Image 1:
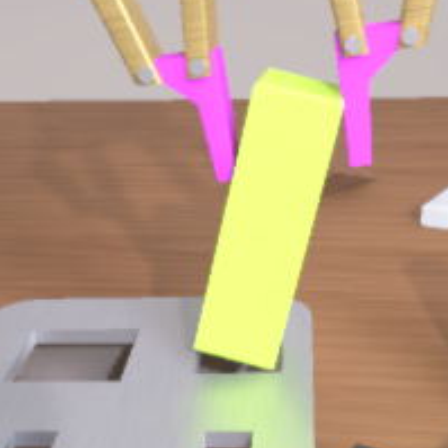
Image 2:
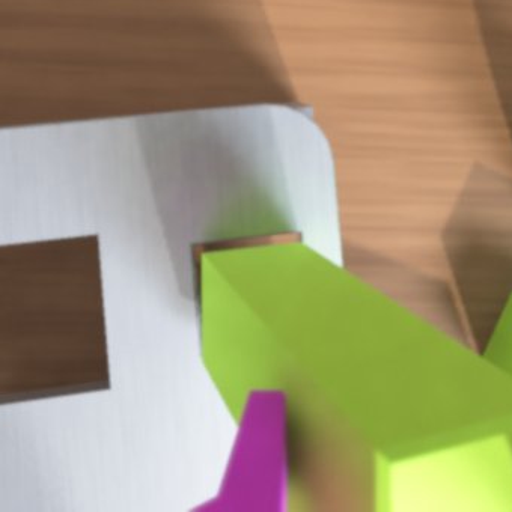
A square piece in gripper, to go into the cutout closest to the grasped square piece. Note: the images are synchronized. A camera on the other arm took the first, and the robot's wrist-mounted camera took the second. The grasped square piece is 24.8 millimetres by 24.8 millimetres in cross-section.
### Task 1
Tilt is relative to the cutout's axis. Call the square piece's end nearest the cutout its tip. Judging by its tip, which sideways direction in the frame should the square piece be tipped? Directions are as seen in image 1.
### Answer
Right
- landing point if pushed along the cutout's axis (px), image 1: x=239, y=352
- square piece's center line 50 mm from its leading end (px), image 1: x=275, y=197
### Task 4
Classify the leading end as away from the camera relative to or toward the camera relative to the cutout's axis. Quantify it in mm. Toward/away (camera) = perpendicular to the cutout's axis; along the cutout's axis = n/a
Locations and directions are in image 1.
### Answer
toward, 0.3 mm
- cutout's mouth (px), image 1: x=239, y=352
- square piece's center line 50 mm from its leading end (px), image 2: x=344, y=397
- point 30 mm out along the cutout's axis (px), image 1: x=234, y=264
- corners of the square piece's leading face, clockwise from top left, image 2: x=205, y=256, x=295, y=246, x=296, y=338, x=206, y=354
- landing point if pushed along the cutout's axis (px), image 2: x=251, y=293
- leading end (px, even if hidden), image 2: x=252, y=298
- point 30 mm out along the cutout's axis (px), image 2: x=258, y=346
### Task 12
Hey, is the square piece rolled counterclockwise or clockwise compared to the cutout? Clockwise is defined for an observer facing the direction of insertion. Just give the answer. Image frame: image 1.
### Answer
clockwise
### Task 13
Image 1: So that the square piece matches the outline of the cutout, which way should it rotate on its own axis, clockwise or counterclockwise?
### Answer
counterclockwise
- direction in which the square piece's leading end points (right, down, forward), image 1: [-0.21, 0.91, 0.35]
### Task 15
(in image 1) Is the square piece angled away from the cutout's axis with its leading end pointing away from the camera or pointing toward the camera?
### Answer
away
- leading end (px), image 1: x=238, y=344
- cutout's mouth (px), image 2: x=251, y=292
